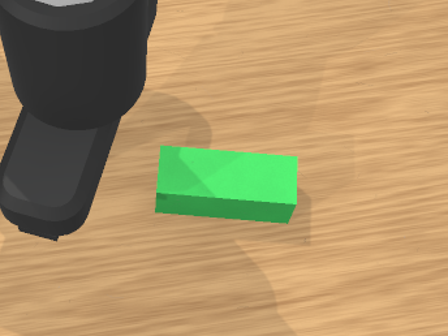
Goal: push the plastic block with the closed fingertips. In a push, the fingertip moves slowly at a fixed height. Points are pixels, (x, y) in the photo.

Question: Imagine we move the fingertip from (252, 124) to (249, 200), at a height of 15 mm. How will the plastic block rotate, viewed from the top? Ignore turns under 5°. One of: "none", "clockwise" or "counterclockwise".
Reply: clockwise

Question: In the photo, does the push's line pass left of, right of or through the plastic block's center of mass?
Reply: Right of it

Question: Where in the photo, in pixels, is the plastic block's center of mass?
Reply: (225, 185)
